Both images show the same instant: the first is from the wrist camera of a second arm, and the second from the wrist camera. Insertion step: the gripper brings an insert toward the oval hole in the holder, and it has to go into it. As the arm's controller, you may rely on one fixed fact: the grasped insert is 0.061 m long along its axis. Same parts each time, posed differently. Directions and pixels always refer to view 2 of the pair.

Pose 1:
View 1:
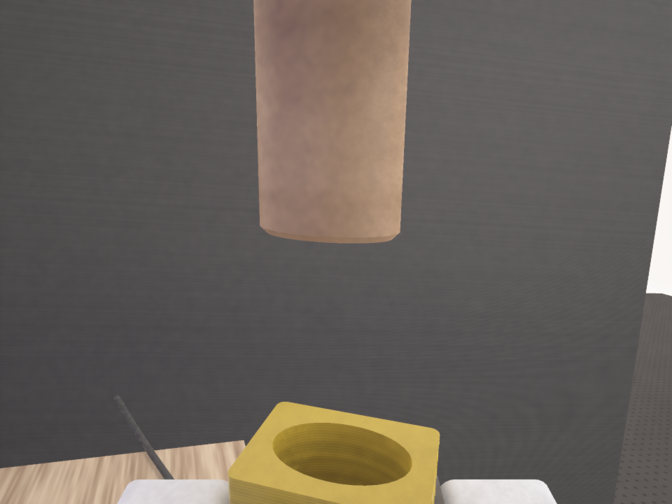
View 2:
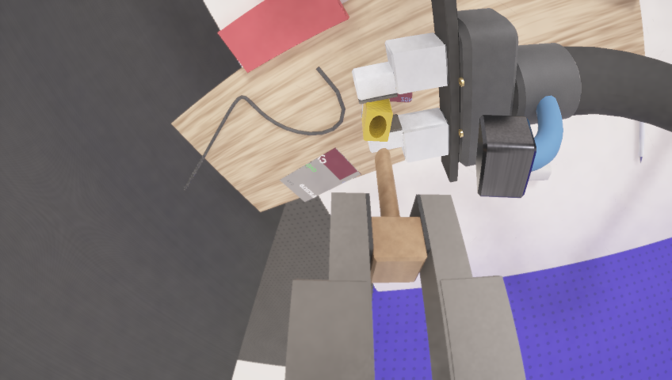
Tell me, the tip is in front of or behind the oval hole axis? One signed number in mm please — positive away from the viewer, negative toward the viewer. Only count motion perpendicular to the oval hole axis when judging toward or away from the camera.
1.6
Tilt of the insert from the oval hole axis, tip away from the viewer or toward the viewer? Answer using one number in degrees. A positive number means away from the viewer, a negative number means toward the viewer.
0
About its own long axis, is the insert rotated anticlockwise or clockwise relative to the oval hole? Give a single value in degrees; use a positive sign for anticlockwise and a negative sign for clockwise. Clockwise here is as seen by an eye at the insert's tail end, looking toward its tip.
1
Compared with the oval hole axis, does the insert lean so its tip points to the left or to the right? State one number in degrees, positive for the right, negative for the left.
0
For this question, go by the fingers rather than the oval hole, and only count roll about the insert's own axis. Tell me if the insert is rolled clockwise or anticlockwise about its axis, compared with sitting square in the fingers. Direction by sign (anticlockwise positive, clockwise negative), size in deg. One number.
0
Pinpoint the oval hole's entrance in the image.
(377, 127)
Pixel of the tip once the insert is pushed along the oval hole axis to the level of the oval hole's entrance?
(378, 129)
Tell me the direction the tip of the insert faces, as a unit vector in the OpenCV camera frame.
[0.01, -0.73, 0.68]

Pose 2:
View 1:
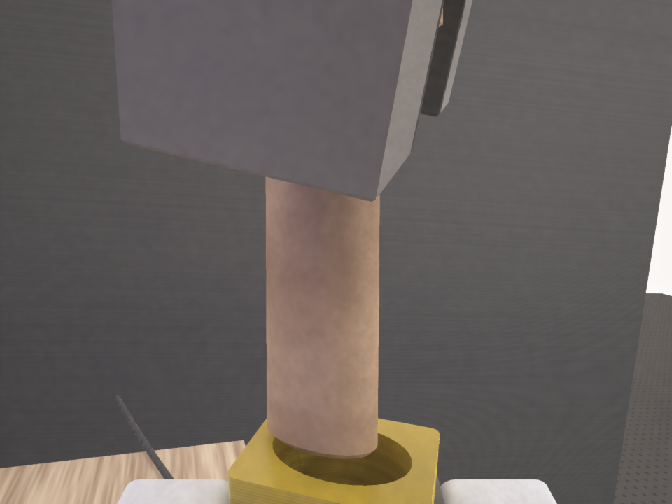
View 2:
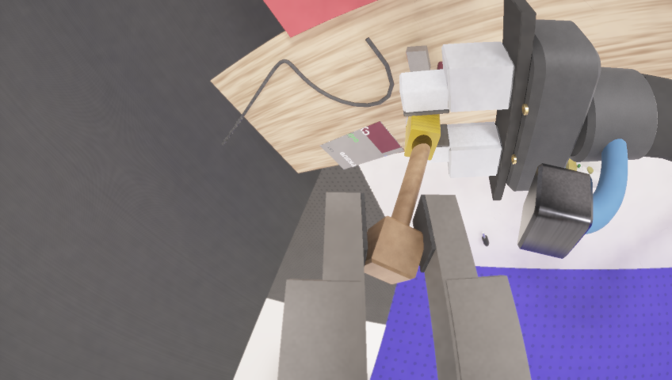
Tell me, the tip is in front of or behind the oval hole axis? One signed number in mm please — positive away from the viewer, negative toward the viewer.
2.2
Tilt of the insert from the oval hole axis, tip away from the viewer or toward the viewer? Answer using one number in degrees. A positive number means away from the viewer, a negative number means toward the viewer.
-2
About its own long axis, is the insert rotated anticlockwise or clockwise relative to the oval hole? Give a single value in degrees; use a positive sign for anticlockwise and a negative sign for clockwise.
-18
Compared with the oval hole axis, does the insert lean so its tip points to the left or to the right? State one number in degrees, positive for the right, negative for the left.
11
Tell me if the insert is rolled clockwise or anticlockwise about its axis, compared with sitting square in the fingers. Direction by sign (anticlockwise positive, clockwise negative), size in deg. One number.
-16
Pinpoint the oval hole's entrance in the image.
(421, 145)
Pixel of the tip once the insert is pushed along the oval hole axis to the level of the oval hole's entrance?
(421, 148)
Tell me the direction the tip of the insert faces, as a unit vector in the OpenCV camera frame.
[0.36, -0.82, 0.45]
